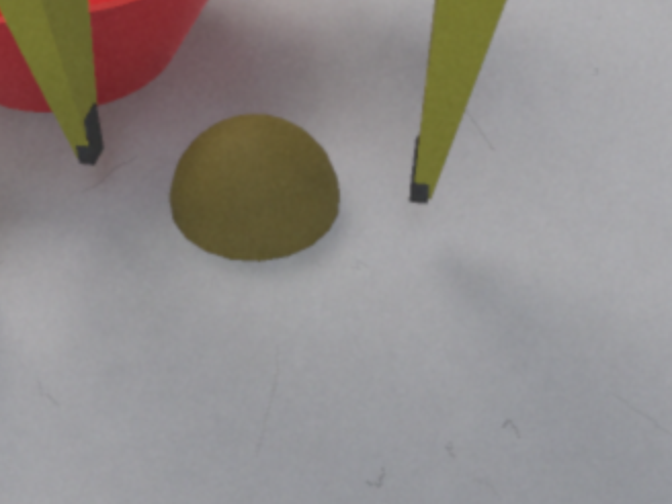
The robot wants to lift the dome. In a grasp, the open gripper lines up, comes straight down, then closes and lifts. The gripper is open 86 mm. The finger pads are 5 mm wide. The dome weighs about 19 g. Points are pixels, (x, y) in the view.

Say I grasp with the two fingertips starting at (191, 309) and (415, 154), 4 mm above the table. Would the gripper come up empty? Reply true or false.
true
